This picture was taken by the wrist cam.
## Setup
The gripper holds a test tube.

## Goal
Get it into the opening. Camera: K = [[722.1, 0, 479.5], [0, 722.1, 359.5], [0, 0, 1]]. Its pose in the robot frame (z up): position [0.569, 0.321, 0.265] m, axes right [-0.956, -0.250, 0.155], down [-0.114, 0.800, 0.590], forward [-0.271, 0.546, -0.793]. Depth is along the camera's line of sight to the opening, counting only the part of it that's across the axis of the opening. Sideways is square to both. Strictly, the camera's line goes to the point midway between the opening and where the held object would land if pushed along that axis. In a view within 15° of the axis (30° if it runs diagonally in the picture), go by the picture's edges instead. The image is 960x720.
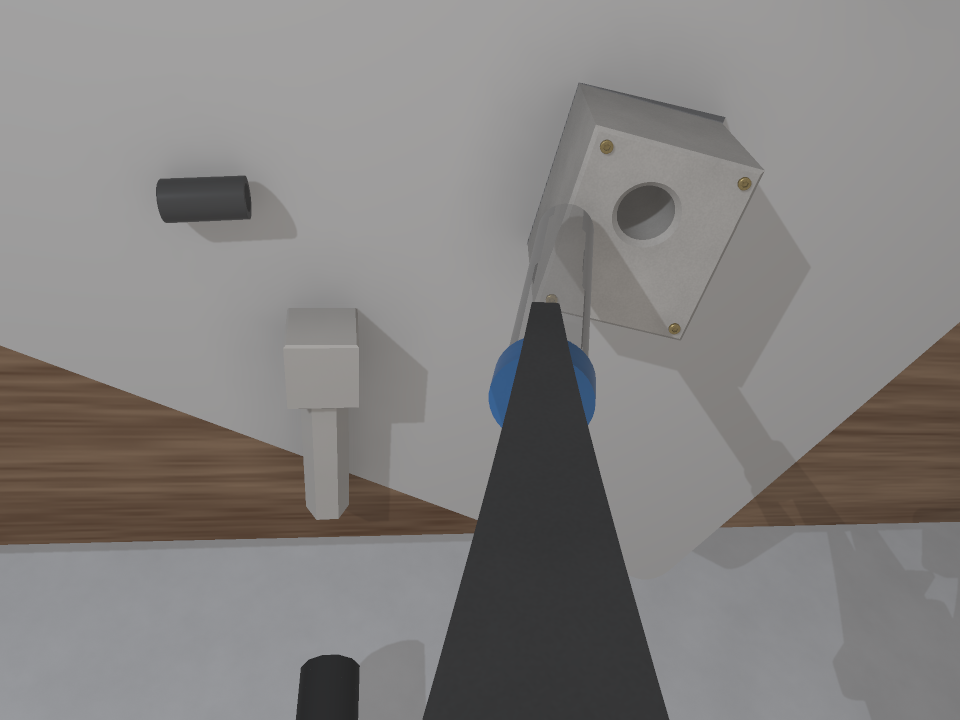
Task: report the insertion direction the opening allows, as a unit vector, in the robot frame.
[-0.18, 0.00, -0.98]

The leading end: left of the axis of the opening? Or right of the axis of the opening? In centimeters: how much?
2.8 cm left

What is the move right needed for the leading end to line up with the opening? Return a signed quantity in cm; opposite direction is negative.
2.8

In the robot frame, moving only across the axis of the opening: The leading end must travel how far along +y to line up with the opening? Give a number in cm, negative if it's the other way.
-0.9

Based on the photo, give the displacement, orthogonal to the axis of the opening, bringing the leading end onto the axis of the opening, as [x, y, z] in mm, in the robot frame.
[-27.1, -9.1, 4.8]

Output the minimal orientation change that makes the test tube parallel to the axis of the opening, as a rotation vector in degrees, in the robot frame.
[-2, -9, 0]

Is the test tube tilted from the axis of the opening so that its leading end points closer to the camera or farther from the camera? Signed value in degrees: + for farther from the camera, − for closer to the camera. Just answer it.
7.0

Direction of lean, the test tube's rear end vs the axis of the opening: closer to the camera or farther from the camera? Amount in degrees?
7.0 degrees closer

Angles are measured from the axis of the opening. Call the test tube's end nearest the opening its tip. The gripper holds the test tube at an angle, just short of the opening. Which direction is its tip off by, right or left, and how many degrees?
Right, 5.5 degrees

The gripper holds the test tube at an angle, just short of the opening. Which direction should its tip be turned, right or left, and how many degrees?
Left, 5.5 degrees
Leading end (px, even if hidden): (565, 229)
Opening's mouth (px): (646, 215)
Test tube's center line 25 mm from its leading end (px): (562, 256)
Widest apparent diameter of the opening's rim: 61 px
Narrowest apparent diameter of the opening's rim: 52 px
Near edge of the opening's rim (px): (639, 189)
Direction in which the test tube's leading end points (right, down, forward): [0.15, -0.49, 0.86]
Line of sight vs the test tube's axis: 19.3 degrees
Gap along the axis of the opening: 0.8 cm
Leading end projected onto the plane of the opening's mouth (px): (564, 220)
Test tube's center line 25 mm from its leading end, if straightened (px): (572, 262)
